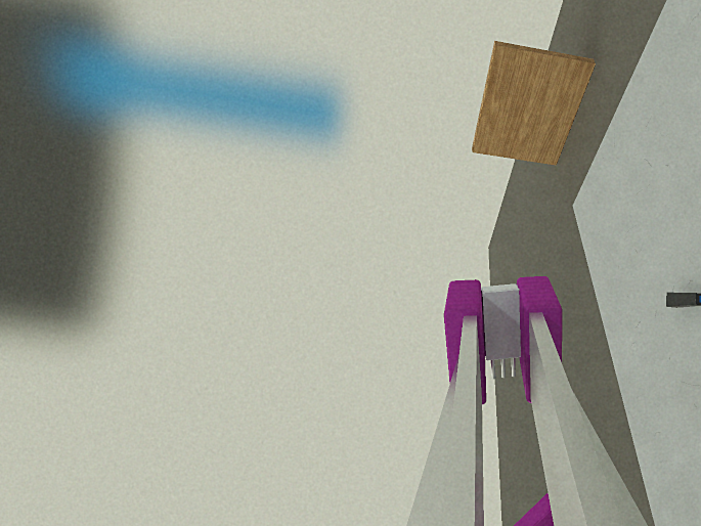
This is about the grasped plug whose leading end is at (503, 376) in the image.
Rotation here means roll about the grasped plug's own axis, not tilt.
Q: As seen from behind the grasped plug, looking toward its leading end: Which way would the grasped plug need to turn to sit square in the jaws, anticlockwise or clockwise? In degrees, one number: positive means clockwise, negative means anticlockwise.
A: 6

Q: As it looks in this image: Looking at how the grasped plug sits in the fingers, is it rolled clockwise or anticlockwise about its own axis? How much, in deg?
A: Anticlockwise, 6°
